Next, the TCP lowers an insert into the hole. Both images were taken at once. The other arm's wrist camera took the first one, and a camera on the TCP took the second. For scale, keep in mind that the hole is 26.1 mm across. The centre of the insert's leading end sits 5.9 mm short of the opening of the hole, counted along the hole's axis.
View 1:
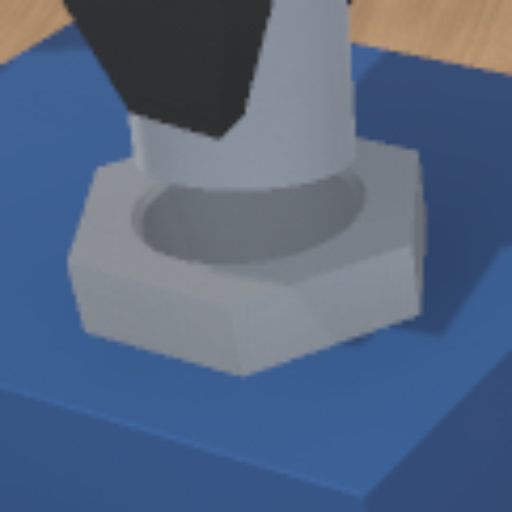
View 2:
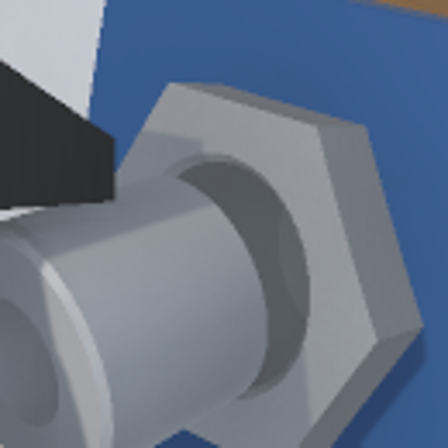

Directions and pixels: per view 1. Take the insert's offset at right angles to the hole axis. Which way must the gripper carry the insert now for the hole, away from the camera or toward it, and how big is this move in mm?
Toward the camera, 1 mm.
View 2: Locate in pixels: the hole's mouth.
[215, 277]
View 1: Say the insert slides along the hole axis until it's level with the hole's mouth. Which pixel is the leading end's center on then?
[254, 201]
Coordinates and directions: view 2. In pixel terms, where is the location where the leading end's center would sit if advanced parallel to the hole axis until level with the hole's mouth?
[214, 285]
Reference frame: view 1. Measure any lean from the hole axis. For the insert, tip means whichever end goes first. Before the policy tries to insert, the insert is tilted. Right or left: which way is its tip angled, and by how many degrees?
Left, 5 degrees
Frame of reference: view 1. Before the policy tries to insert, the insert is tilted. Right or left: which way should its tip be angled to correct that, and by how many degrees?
Right, 5 degrees
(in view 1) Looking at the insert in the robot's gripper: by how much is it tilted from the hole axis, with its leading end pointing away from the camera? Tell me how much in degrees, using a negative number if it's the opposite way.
-9
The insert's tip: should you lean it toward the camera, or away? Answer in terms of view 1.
away
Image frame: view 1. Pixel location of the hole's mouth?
[249, 204]
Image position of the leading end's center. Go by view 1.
[246, 155]
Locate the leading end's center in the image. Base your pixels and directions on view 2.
[179, 291]
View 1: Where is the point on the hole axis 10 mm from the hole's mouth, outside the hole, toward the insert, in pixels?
[234, 125]
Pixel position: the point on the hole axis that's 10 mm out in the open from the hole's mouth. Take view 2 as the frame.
[154, 287]
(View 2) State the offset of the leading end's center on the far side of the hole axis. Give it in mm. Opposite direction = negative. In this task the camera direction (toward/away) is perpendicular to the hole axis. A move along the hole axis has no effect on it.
1
